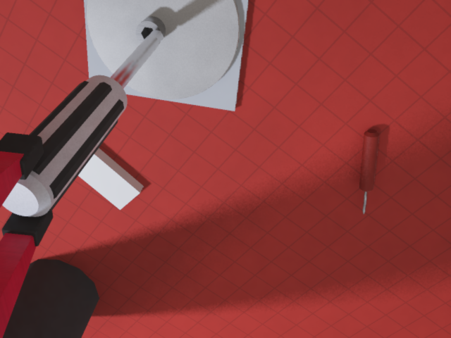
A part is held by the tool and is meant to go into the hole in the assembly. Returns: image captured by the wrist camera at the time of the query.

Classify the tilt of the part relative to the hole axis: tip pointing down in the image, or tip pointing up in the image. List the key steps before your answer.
Tip at [157, 35]
50 mm back along its center line: [127, 71]
If it were straight, that would be at [130, 64]
The difference has a component of 7.4 px down in the image
At about 1.88 px/mm, that's 7.4 / 1.88 = 3.9 mm
Its tail end leans asin(3.9 / 50) = 4° that way, so its tip points up in the image
=> Up
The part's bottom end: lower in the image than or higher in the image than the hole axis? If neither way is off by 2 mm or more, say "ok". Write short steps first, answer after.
Tip at [157, 35], hole at [148, 34]
Gap along the axis ≈ 1.6 mm
Pushed straight in, it lands at [158, 35]
Its miss has a component of 0.5 px down in the image
Scale that way ≈ 1.66 px/mm
Offset = 0.5 / 1.66 = 0.3 mm
=> ok
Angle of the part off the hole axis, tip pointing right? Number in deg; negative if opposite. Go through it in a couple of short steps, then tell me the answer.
Tip at [157, 35]
50 mm back along its center line: [127, 71]
If it were straight, that would be at [130, 64]
The difference has a component of 4.7 px left
At about 1.87 px/mm, that's 4.7 / 1.87 = 2.5 mm
Its tail end leans asin(2.5 / 50) = 3° that way, so its tip points right
=> 3
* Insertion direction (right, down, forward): [0.15, -0.53, 0.84]
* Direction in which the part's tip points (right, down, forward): [0.20, -0.59, 0.78]
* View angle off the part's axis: 29°
